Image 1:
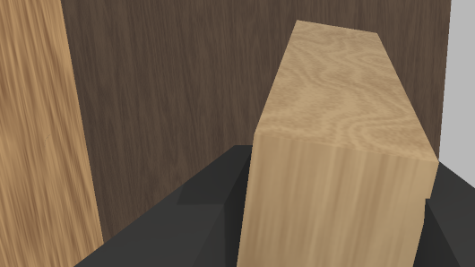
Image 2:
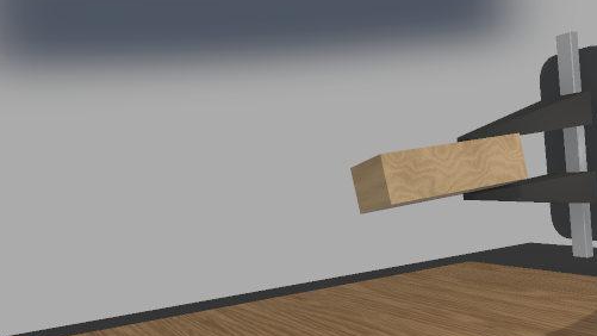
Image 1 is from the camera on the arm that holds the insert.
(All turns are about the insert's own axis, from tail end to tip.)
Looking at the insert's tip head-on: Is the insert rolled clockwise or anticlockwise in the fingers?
anticlockwise
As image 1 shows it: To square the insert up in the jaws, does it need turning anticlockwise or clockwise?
anticlockwise
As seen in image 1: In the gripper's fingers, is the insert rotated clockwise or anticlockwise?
clockwise
